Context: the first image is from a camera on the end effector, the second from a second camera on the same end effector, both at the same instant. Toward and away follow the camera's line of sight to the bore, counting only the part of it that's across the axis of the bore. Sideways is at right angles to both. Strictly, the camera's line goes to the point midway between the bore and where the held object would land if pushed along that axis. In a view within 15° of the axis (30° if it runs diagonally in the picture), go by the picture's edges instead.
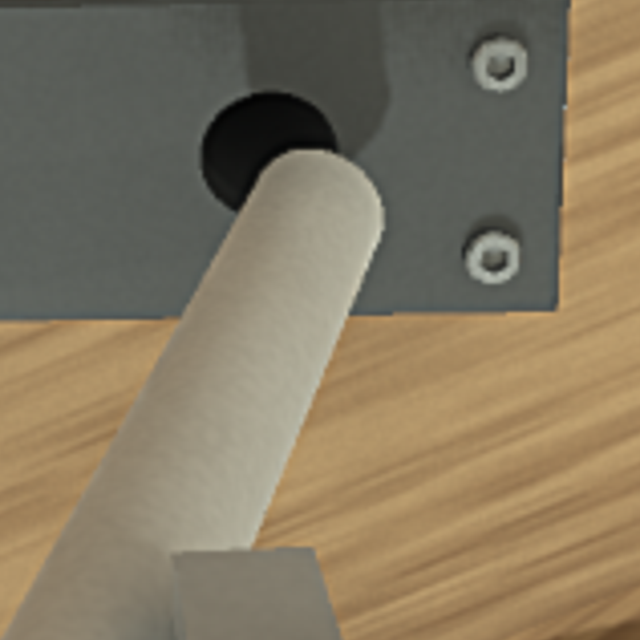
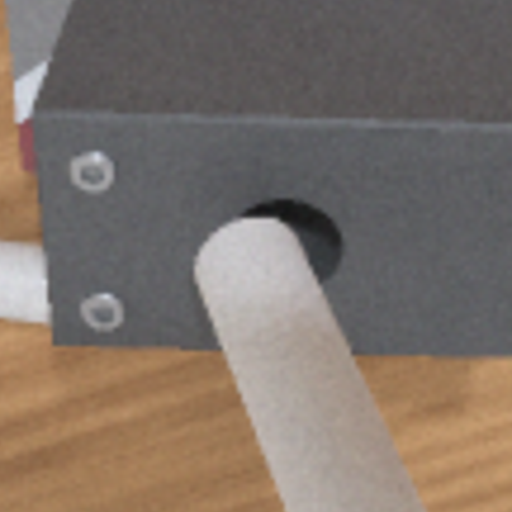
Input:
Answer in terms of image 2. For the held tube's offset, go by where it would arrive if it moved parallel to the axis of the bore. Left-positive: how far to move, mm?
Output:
-3.2 mm

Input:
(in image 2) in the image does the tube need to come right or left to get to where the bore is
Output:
right

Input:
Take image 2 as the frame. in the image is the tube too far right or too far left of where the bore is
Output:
too far left

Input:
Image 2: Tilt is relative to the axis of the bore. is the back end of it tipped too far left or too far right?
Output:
right

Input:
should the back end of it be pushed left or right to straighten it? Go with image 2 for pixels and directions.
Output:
left

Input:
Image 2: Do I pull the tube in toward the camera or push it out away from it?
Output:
Push it out away from the camera, 1.6 mm.

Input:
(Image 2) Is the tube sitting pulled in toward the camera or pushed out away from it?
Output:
Pulled in toward the camera, 1.6 mm.

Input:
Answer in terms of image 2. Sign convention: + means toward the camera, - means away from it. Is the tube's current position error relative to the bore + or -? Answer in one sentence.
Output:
The error is +.
